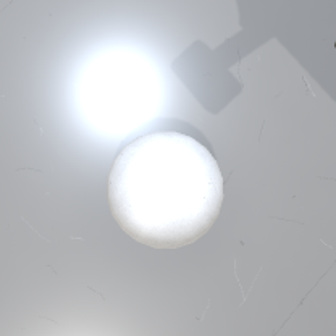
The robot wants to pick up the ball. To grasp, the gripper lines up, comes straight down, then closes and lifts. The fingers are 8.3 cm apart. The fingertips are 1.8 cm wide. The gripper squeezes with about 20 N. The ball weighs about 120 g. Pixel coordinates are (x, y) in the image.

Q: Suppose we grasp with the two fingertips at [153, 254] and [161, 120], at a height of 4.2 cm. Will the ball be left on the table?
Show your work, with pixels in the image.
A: Way in: clear.
The fingers overlap it by 3.1 cm from their tips.
Width at the pads: 7.0 cm
Once gripped, the pads press on it about 10° from head-on.
Weight: about 120 g
Center of mass: [164, 188], 0.5 cm horizontally from the middle of where it's gripped
The pads can hold that.
Answer: No.
